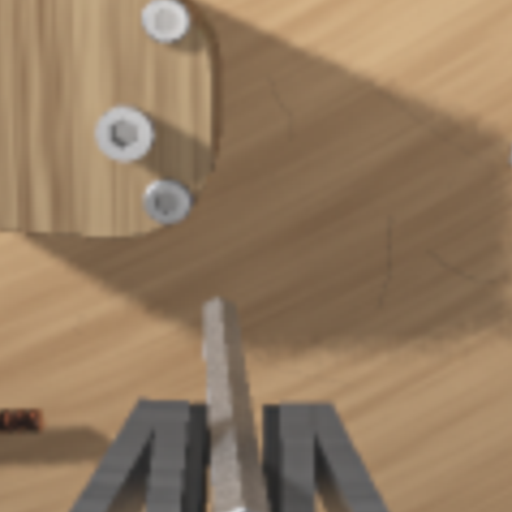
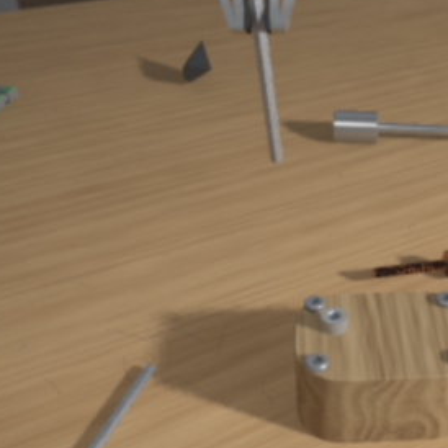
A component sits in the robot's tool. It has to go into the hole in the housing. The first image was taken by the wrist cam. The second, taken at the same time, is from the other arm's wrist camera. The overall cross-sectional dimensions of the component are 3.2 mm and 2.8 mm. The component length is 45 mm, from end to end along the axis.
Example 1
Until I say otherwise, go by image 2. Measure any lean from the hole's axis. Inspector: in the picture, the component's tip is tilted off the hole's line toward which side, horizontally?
Right
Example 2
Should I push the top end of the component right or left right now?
Right
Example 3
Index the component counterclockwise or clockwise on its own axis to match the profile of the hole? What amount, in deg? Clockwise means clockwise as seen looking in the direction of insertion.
Hard to tell from this view: somewhere between 20 degrees clockwise and 20 degrees counterclockwise. A closer look or another angle would help.
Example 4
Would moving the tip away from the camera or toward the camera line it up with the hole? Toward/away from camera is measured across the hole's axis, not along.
Toward
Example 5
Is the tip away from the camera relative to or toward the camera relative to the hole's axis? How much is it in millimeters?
Away, 11 mm
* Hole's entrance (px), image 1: [123, 134]
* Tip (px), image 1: [219, 312]
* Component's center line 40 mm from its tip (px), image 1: [239, 496]
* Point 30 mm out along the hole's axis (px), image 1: [83, 174]
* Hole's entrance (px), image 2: [334, 315]
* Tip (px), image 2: [276, 160]
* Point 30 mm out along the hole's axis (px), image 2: [333, 215]
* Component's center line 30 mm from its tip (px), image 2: [259, 32]
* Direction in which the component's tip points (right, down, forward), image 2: [0.04, 0.80, 0.60]
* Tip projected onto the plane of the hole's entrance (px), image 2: [284, 290]
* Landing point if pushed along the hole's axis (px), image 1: [235, 224]
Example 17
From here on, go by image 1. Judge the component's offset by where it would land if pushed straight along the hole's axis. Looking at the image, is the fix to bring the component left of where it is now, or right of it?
The fix is to bring it left.
